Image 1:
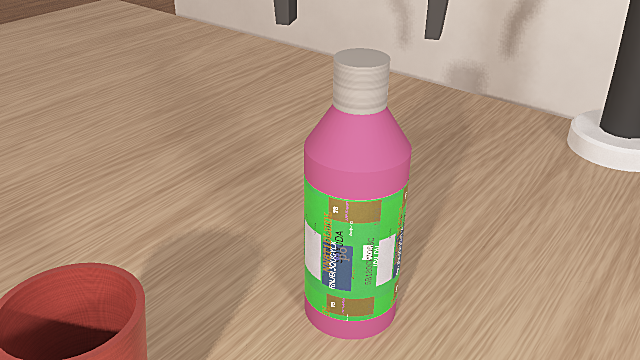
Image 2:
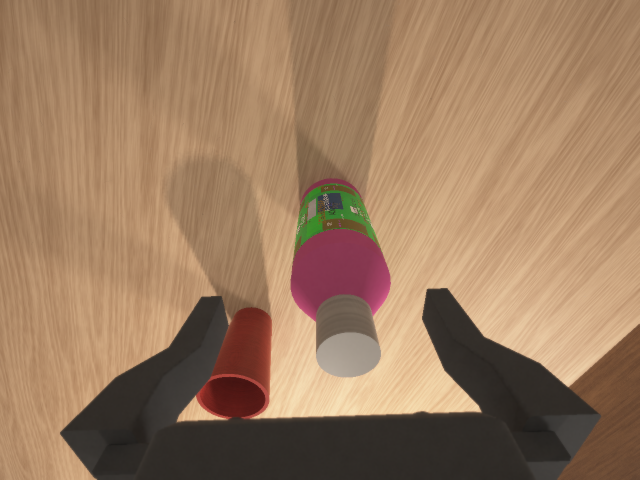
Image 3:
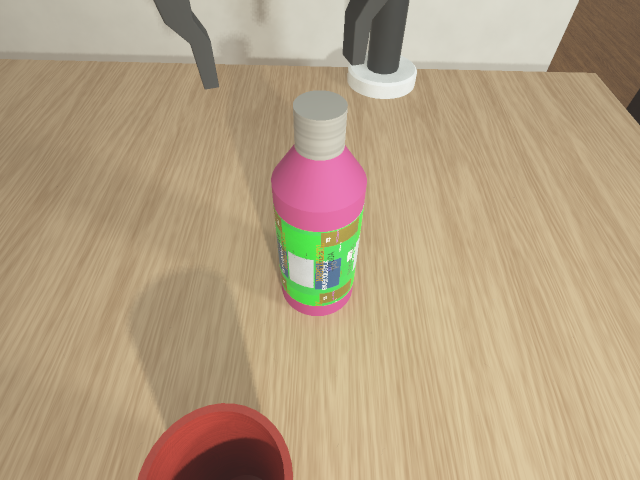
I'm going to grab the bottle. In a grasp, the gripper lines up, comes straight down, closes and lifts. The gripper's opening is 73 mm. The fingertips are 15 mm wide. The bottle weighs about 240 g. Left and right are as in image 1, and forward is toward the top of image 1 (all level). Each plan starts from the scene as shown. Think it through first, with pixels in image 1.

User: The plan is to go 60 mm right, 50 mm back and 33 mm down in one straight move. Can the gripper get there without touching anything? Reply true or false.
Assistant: Path of the gripper's tip: [357, 27] to [482, 125]
Height above the table: 168 mm to 135 mm
After 43 mm, a finger hits the bottle at [345, 72].
Answer: false

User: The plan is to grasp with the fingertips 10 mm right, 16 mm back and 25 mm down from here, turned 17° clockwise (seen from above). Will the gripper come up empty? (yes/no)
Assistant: Open fingertips: [319, 68] and [440, 98]
Their height above the table: 144 mm
Way in: clear.
The fingers overlap it by 20 mm from their tips.
They meet a corner or a slope.
That's too steep for friction to hold.
Answer: yes

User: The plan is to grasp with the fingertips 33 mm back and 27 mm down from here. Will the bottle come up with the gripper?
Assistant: Open fingertips: [291, 91] and [430, 108]
Their height above the table: 141 mm
Way in: clear.
The fingers overlap it by 23 mm from their tips.
Width at the pads: 27 mm
Once gripped, the pads press on it head-on.
Weight: about 240 g
Center of mass: [354, 217], 1 mm horizontally from the middle of where it's gripped
The pads can hold that.
Answer: Yes
